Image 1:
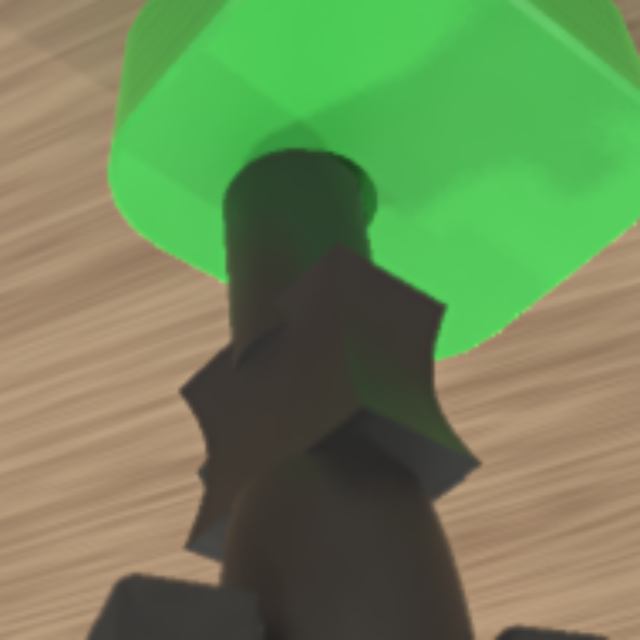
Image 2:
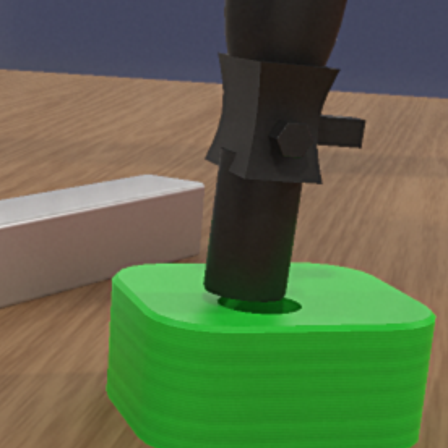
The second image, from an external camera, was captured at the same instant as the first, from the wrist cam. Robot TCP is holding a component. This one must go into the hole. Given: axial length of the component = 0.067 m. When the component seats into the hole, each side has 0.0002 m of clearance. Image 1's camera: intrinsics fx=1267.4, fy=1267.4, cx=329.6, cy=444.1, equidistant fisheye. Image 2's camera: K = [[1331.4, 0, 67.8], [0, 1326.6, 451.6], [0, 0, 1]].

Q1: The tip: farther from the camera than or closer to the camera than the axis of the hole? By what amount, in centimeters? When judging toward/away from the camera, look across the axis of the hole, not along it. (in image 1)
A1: 0.22 cm closer
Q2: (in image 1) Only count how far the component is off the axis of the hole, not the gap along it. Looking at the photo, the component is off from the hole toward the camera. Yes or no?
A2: Yes
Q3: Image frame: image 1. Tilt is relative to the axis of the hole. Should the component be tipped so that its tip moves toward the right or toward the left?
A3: Its tip should move toward the right.
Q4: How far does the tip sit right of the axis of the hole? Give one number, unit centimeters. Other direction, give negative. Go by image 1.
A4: -0.17
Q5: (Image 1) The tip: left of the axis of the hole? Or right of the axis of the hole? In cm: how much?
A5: 0.17 cm left
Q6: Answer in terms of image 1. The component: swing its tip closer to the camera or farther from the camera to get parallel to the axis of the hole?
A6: farther
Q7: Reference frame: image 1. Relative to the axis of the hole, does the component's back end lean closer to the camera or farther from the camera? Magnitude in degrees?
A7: 2° farther
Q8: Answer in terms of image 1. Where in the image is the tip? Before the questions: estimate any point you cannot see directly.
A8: (291, 199)
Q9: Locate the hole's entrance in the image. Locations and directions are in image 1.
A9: (308, 204)
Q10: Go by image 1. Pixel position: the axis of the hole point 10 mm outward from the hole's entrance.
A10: (311, 270)
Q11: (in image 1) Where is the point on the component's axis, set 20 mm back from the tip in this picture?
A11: (309, 345)
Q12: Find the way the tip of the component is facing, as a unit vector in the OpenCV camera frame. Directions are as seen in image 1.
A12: [-0.10, -0.79, 0.61]
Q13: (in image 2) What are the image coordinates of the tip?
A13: (243, 292)
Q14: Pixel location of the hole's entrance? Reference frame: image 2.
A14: (259, 303)
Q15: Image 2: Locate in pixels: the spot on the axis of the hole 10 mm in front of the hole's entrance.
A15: (264, 245)
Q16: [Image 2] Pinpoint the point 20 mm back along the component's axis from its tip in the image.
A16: (260, 173)
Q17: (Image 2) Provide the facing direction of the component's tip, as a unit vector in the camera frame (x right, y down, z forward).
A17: [-0.09, 0.94, 0.33]
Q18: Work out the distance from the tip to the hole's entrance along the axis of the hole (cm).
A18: 0.18
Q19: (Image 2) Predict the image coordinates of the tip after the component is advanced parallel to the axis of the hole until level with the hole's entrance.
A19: (242, 302)
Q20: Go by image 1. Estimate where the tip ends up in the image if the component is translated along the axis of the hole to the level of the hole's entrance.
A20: (291, 188)
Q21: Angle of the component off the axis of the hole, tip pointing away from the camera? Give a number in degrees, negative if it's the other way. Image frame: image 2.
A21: -2
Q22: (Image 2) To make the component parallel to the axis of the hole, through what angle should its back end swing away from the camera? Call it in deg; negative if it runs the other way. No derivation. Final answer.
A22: -2
